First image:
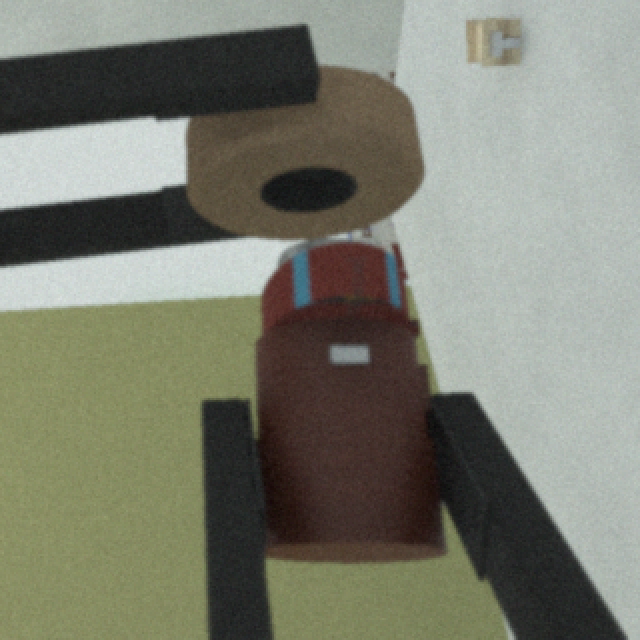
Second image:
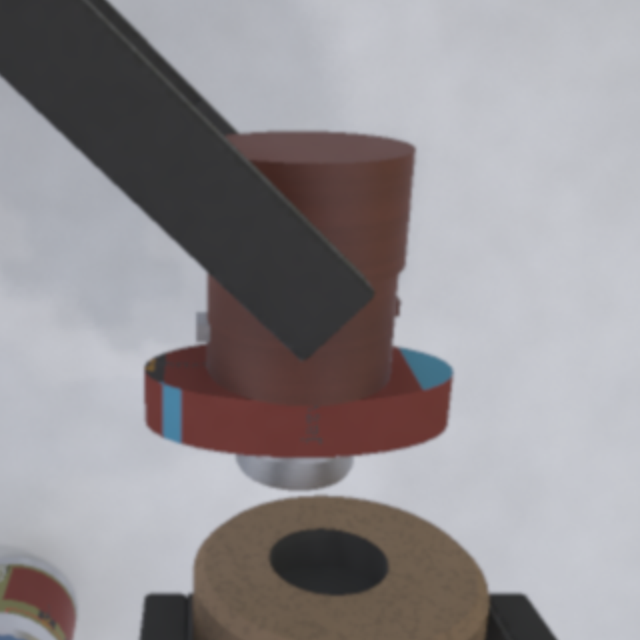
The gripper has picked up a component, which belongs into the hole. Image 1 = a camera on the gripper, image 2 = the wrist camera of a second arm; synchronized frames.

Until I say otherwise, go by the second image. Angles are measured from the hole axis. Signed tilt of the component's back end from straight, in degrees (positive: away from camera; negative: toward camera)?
-2°
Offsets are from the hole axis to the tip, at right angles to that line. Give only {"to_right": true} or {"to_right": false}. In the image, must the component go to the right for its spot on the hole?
{"to_right": true}
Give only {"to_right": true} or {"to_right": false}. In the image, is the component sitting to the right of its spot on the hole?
{"to_right": false}
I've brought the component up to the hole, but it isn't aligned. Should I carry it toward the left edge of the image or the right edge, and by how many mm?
The right edge, 7 mm
